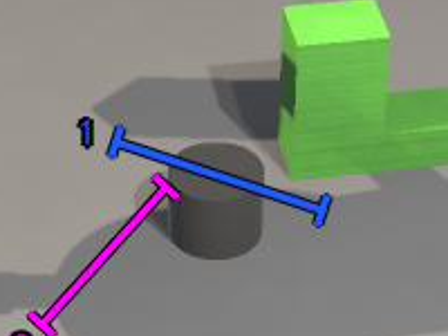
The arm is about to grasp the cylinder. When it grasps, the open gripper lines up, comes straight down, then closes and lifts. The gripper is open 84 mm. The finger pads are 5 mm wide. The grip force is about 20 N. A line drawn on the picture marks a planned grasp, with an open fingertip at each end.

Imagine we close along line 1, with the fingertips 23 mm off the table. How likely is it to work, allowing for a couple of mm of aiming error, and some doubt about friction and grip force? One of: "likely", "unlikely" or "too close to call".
likely
